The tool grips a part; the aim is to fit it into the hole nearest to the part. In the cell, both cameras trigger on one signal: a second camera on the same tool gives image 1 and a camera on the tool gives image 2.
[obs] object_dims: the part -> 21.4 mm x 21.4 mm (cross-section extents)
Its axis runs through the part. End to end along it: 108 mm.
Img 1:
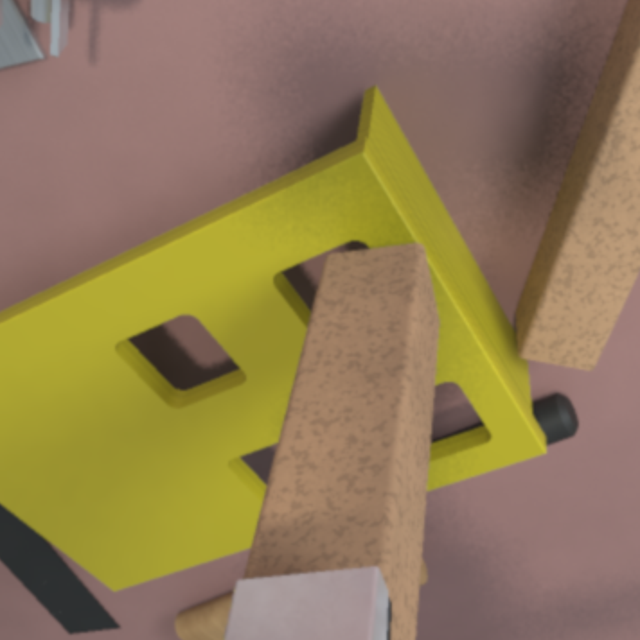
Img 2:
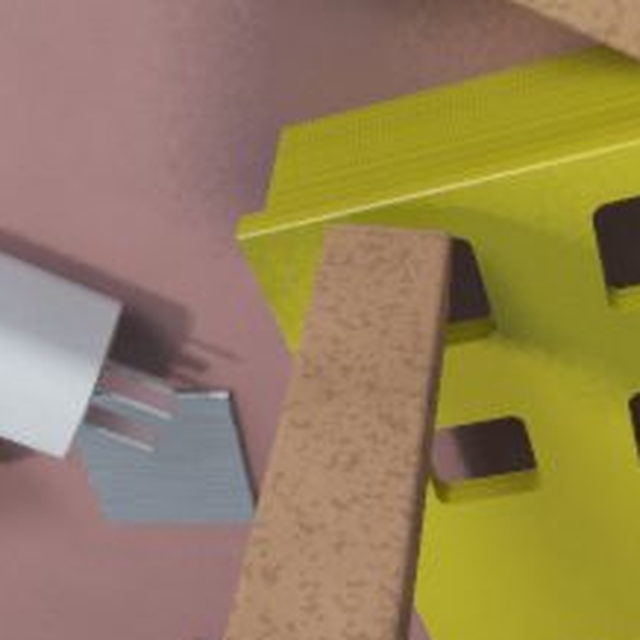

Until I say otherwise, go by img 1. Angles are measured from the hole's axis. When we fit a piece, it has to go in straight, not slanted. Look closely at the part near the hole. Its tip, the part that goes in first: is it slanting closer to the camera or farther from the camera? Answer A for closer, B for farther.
B
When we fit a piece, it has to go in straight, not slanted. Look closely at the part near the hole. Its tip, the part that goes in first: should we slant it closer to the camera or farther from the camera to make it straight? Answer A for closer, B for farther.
A
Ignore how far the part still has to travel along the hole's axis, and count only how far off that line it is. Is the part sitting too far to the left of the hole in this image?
No
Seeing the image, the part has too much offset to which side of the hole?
The right
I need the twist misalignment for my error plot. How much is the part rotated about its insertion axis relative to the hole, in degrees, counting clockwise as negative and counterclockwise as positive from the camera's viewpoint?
-17°
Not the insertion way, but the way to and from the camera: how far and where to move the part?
9.1 mm farther from the camera
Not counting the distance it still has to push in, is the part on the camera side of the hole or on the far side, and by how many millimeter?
On the camera side, 9.1 mm.
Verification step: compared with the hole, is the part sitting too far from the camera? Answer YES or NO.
NO
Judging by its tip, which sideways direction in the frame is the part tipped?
Right
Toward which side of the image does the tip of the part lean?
Right
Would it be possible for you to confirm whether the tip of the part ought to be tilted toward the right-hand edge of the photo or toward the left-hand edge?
It ought to be tilted toward the left-hand edge.
